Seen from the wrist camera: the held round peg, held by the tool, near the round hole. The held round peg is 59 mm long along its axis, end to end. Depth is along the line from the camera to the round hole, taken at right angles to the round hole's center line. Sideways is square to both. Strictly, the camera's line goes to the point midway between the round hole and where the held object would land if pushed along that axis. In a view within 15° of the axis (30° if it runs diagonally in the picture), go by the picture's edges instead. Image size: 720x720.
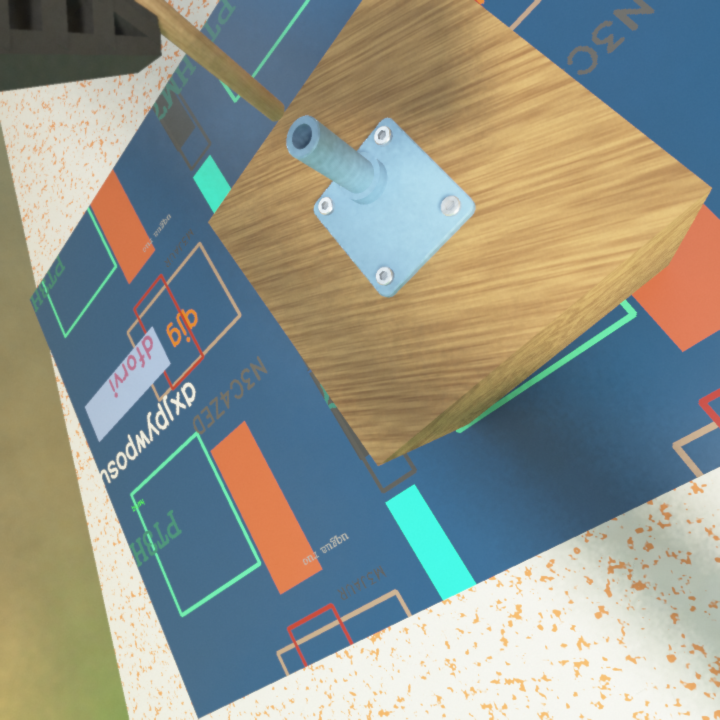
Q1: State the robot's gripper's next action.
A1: Swing the held round peg's tail end 3° down in the image and 3° away from the camera, pivoting on its tip. Shift the held round peg 1 mm down in the image and 2 mm towards the camera. Then slide it straight in.
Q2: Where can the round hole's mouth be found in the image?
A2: (301, 136)
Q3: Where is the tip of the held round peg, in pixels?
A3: (277, 112)
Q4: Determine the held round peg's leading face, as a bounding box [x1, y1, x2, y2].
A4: [269, 102, 285, 122]
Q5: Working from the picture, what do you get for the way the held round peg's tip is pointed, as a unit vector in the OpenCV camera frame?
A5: [0.43, 0.00, 0.90]
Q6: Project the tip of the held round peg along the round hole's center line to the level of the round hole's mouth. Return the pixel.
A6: (300, 128)
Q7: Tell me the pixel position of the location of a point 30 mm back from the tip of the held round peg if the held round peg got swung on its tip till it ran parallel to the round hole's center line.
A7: (174, 38)
